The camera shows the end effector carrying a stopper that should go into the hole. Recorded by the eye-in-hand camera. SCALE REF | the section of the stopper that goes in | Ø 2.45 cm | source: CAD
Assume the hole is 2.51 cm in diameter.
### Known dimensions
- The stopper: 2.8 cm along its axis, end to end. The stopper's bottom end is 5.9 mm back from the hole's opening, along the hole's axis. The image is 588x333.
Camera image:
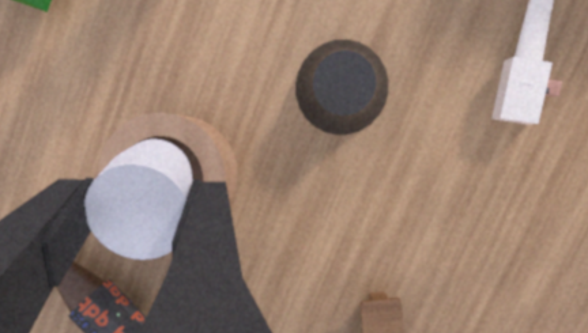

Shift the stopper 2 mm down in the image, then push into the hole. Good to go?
No. Swing the stopper's tail end 2° left and 19° up in the image, pivoting on its leading end. Then make that move, and guide it straight in.

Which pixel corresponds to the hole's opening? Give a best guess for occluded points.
(161, 178)

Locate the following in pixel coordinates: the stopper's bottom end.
(157, 172)

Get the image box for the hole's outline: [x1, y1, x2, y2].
[119, 135, 203, 221]

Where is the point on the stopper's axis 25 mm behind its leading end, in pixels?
(139, 209)

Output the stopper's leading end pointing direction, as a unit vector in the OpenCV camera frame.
[0.02, -0.49, 0.87]

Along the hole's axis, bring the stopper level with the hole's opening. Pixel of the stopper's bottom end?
(161, 171)

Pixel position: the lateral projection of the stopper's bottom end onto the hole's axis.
(156, 180)
